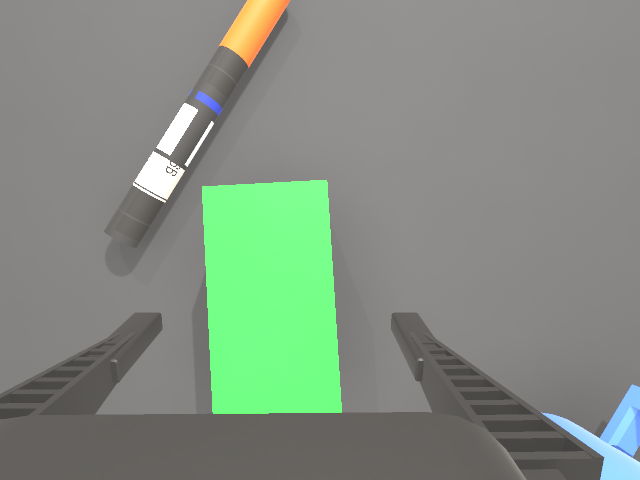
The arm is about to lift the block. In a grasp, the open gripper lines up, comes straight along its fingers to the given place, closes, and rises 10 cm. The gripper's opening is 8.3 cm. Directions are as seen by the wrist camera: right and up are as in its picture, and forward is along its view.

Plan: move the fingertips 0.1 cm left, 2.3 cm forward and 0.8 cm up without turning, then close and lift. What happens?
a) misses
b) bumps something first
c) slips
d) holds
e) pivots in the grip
d

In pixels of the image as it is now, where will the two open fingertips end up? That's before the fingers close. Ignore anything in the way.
[180, 291] and [378, 292]

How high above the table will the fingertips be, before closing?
2.5 cm

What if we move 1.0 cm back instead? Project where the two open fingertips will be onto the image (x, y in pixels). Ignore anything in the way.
[150, 327] and [396, 327]

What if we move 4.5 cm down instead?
[162, 447] and [390, 444]
